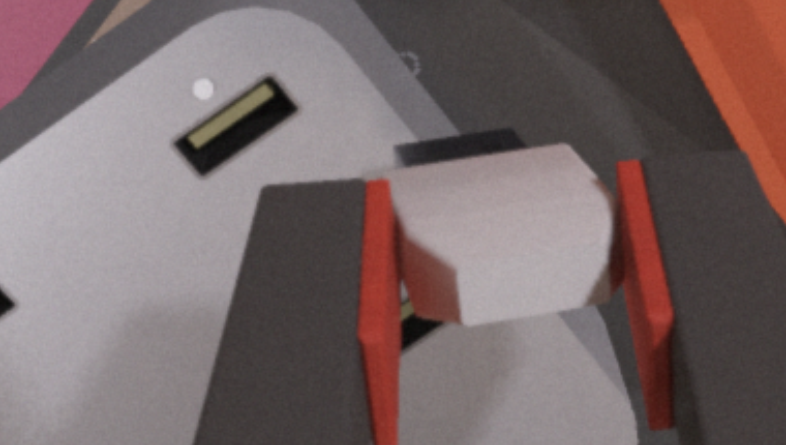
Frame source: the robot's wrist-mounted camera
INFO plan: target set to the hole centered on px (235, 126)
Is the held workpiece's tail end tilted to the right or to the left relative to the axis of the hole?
Right
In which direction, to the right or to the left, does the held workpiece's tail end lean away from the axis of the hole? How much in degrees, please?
Right, 5°
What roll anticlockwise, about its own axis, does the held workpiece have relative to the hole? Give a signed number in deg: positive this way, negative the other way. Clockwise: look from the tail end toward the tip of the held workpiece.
-30
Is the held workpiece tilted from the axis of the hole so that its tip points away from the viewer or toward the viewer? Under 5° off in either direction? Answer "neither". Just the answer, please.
Away
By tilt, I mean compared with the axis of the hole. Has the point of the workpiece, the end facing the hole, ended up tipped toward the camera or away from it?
Away from it
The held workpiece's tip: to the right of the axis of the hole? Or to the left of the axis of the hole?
Right
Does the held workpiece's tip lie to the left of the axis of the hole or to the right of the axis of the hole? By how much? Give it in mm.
Right, 21.4 mm
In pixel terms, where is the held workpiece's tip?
[455, 157]
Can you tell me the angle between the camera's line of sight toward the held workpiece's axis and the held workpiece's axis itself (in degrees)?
19°
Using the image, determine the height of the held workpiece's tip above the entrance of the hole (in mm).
5.1 mm
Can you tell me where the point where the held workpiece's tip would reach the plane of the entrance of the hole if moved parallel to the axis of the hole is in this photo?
[450, 135]
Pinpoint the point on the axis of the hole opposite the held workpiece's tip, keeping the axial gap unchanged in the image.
[233, 148]
